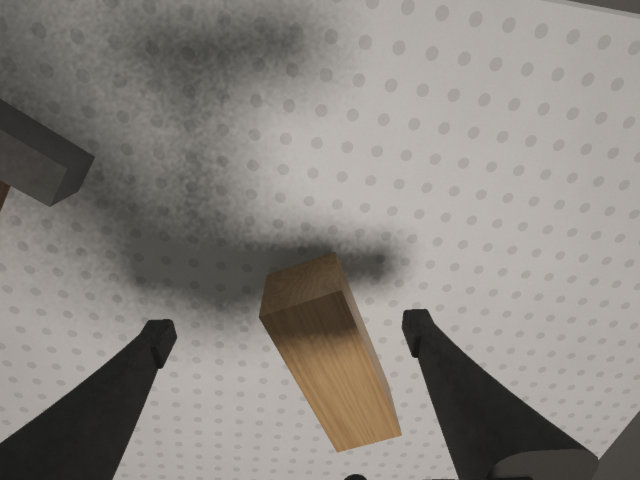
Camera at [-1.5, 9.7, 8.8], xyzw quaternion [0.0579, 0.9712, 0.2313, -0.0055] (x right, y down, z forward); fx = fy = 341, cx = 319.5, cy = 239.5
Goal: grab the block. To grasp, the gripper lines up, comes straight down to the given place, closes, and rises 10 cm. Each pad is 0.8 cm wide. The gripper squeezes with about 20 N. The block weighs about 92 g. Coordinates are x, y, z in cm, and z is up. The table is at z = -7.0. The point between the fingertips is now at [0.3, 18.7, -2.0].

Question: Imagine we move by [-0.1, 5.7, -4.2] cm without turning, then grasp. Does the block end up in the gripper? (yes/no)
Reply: yes

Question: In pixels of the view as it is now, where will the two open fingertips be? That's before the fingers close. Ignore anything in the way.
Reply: [231, 354] and [385, 347]

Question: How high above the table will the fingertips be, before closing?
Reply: 0.8 cm

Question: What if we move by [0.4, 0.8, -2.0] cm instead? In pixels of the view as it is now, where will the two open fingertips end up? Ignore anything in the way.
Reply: [186, 314] and [382, 306]

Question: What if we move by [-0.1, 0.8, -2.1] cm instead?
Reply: [199, 310] and [393, 302]

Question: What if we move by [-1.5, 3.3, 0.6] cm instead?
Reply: [228, 394] and [440, 385]

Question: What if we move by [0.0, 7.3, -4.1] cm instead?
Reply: [235, 376] and [385, 369]

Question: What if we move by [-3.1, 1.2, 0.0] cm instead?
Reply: [259, 343] and [476, 334]

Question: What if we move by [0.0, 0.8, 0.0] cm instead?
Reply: [181, 343] and [402, 334]

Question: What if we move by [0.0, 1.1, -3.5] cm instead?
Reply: [205, 298] and [383, 291]

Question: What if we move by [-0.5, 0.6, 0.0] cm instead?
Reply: [192, 337] and [414, 328]
